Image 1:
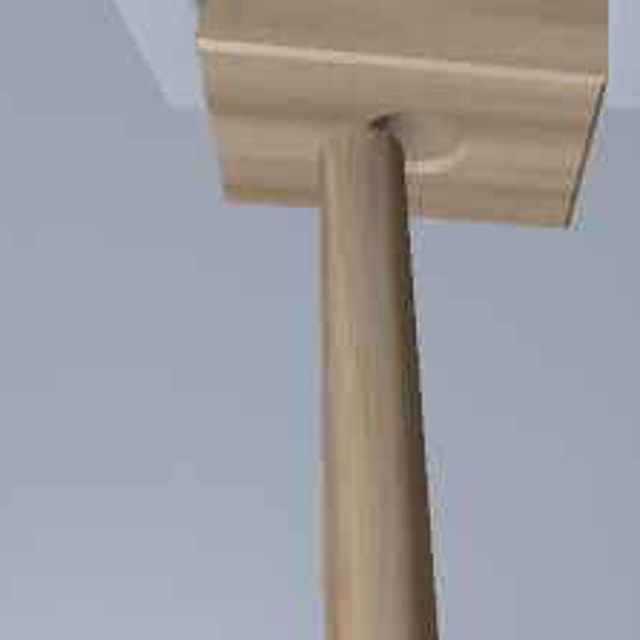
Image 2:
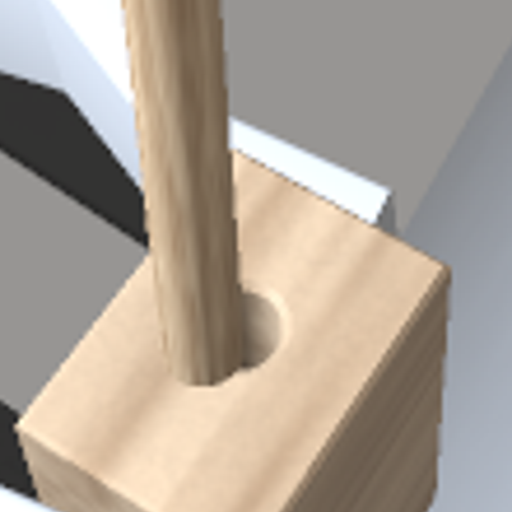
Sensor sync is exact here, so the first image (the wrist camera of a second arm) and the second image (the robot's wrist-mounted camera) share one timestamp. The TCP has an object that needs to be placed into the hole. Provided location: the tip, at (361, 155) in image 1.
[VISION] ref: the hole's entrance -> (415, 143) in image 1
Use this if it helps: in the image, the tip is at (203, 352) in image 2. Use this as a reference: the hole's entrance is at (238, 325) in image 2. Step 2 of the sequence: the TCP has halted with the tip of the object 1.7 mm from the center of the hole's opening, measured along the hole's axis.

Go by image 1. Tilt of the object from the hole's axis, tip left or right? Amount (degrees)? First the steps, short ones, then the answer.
Tip at (361, 155)
30 mm back along its center line: (378, 567)
If it were straight, that would be at (302, 585)
The difference has a component of 74.0 px right
At about 17.61 px/mm, that's 74.0 / 17.61 = 4.2 mm
Its tail end leans asin(4.2 / 30) = 8° that way, so its tip points left
So: left, 8 degrees

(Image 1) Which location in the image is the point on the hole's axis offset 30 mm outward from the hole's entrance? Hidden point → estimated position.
(371, 559)

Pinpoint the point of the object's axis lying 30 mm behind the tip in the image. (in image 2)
(177, 67)

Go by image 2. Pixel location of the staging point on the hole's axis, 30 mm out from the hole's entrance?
(213, 106)

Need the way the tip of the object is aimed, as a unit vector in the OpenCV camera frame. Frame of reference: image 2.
[0.02, 0.78, 0.63]

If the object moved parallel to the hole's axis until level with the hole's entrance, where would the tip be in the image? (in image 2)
(205, 362)

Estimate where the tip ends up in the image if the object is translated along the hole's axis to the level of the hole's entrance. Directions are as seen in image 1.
(364, 136)

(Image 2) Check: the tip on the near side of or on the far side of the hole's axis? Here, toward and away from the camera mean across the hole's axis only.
near side

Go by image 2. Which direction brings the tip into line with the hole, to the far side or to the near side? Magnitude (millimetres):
far side, 2.6 mm

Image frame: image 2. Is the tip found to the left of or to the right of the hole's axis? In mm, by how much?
left, 2.8 mm

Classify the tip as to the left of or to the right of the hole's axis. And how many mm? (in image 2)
left, 2.8 mm
